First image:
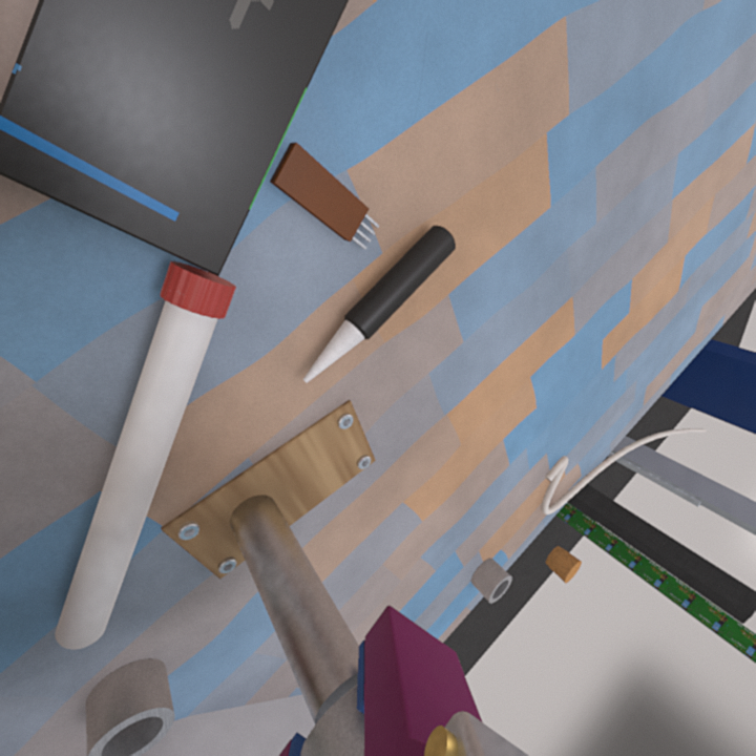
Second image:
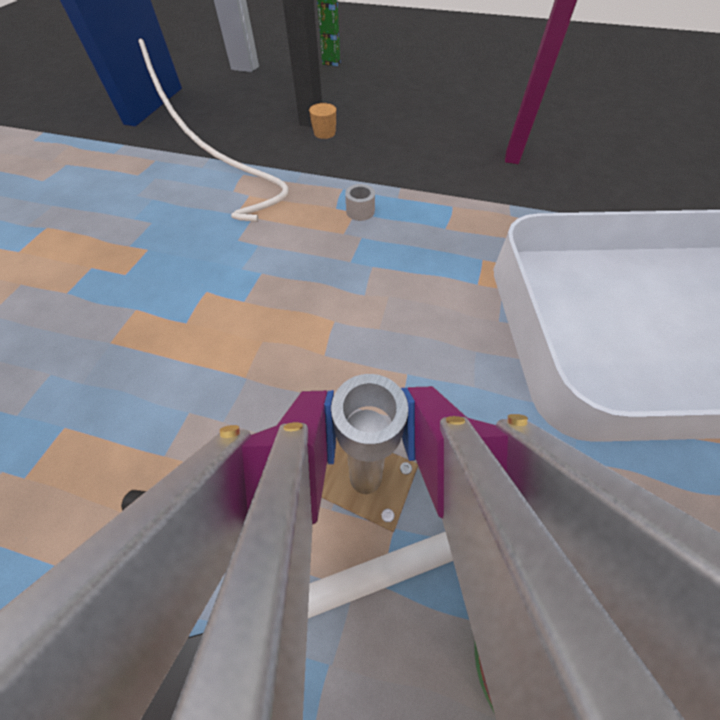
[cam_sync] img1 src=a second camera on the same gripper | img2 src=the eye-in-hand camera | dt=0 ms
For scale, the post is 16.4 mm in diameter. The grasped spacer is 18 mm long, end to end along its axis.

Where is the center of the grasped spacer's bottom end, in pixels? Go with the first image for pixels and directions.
(349, 716)
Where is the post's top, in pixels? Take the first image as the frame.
(346, 698)
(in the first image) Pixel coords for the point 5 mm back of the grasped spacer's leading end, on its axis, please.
(361, 739)
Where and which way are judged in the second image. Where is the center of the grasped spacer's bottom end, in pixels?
(369, 428)
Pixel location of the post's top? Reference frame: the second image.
(366, 430)
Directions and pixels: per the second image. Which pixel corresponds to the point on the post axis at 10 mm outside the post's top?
(366, 419)
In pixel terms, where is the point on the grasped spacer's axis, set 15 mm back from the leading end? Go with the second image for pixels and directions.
(369, 410)
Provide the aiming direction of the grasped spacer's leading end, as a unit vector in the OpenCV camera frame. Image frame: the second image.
[0.00, 0.54, 0.84]
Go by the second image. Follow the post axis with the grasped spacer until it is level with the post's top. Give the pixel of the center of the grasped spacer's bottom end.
(368, 431)
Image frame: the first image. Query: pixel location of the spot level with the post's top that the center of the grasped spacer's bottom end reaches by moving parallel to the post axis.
(342, 701)
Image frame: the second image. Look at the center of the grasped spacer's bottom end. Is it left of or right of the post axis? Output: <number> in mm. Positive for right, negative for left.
0.9
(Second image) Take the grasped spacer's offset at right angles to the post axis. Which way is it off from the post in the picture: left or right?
Right
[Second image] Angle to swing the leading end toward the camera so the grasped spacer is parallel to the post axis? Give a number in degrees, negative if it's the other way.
0
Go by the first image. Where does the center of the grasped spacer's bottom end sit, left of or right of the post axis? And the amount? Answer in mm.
Left, 1.1 mm
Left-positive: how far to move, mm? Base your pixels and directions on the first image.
-1.1 mm
